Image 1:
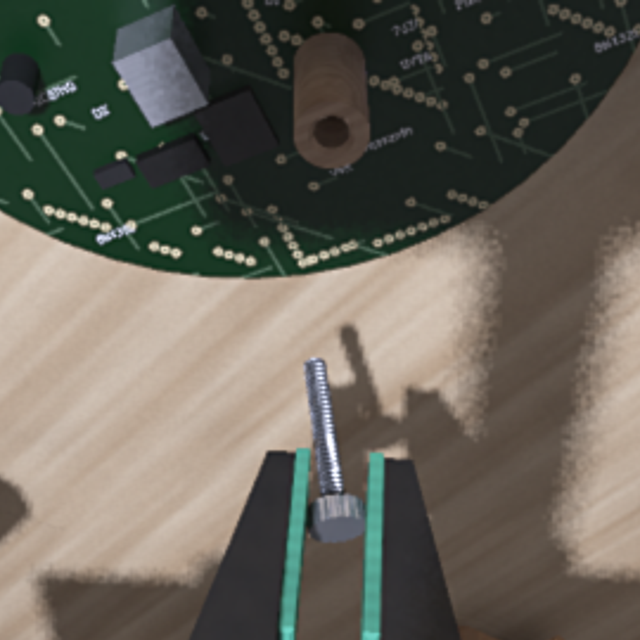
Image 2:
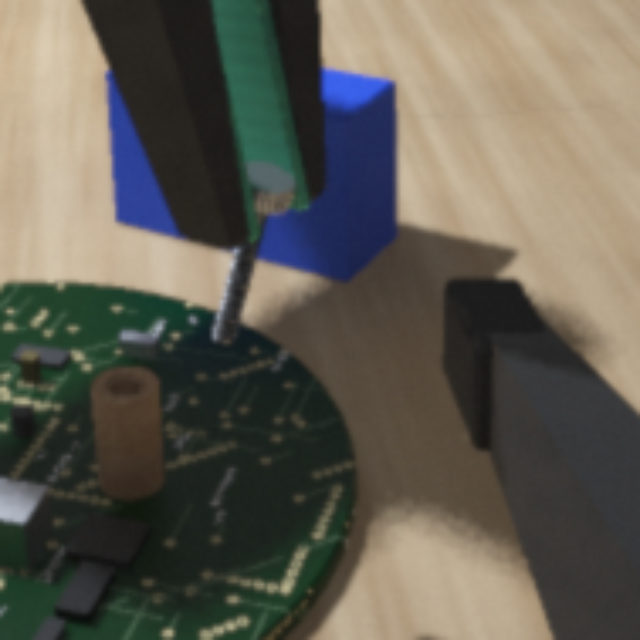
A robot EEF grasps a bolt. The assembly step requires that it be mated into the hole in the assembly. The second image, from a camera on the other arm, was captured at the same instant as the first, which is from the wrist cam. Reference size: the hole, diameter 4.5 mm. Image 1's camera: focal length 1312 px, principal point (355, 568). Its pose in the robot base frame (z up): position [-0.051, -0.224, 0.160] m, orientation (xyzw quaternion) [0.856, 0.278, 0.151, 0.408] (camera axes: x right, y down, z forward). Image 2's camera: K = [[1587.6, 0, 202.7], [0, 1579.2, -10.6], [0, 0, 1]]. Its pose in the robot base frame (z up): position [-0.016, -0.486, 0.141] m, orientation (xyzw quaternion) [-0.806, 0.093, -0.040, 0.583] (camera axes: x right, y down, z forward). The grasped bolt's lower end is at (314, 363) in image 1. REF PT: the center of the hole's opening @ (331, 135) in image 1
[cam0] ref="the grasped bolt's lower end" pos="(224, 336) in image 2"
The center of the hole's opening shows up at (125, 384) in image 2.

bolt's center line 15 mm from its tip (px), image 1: (329, 467)
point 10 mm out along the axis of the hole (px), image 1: (333, 185)
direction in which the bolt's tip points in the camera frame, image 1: [-0.13, -0.91, 0.40]
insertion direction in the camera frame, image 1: [-0.03, -0.78, 0.62]
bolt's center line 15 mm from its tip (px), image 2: (250, 236)
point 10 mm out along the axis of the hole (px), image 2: (120, 321)
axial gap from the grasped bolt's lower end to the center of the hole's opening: 16.9 mm
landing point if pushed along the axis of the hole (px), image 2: (229, 451)
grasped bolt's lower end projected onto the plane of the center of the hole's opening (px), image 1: (312, 277)

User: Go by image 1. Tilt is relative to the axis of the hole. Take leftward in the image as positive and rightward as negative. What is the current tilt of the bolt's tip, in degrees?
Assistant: 6°

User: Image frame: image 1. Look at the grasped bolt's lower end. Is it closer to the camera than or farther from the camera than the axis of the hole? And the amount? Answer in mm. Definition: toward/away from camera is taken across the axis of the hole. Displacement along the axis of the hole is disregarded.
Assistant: 21.5 mm farther

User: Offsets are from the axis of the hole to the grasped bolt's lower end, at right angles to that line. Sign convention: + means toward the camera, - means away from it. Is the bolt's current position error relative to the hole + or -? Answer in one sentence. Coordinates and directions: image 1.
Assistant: The error is -.

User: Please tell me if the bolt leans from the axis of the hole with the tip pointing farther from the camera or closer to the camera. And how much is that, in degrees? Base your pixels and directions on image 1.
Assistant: 14 degrees closer

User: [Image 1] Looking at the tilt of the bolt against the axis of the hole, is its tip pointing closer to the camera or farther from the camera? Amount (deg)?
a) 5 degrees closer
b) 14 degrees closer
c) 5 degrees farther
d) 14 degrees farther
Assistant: b
